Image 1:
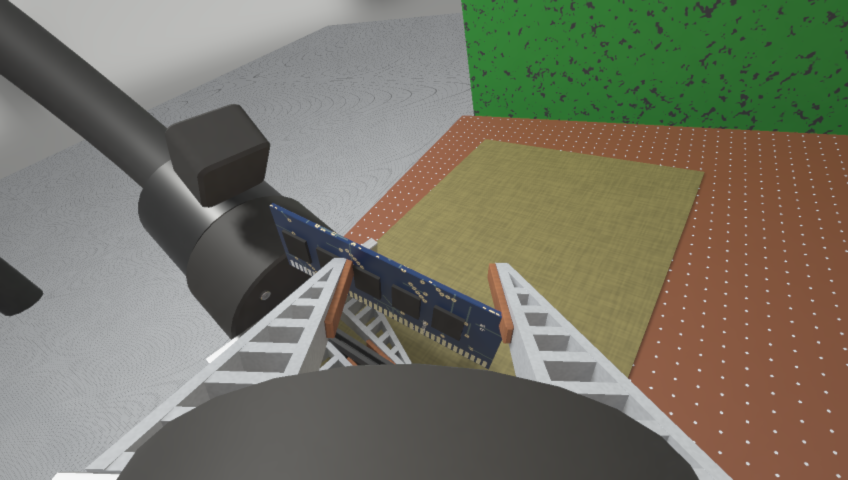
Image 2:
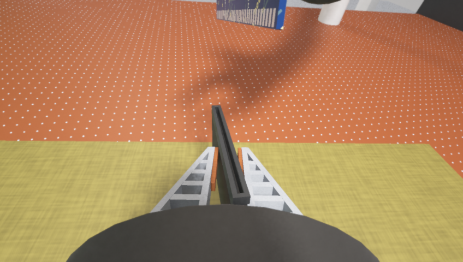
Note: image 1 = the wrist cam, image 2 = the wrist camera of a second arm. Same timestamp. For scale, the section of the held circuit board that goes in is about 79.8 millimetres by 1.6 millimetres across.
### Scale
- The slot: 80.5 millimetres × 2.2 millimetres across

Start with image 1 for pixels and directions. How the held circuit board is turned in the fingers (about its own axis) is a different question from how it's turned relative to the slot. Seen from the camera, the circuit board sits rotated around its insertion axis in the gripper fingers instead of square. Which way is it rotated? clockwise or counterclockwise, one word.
clockwise
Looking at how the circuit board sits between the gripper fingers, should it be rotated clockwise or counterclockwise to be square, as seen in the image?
Counterclockwise
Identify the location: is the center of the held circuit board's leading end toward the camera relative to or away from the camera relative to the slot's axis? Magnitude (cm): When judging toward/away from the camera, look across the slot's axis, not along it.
Away, 0.2 cm
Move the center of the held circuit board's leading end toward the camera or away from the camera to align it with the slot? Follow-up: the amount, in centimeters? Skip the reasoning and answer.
Toward, 0.2 cm
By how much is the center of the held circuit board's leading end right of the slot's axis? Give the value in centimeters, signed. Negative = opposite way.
-0.6
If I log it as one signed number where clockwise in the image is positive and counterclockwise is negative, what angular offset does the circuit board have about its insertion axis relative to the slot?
-2.8°
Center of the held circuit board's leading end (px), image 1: (381, 310)
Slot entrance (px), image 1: (399, 375)
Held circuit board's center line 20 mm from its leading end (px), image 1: (379, 276)
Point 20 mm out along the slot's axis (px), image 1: (399, 356)
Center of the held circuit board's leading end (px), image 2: (235, 22)
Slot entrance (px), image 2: (224, 135)
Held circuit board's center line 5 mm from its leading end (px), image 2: (236, 6)
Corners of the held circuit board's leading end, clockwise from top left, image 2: (217, 19), (220, 19), (279, 29), (272, 29)
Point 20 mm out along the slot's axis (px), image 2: (225, 100)
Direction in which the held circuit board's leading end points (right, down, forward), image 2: [-0.03, 0.87, 0.49]
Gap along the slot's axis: 5.4 cm
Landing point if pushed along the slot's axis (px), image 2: (231, 141)
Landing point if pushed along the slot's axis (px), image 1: (385, 372)
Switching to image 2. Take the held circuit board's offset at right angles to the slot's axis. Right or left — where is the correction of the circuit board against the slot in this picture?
Left
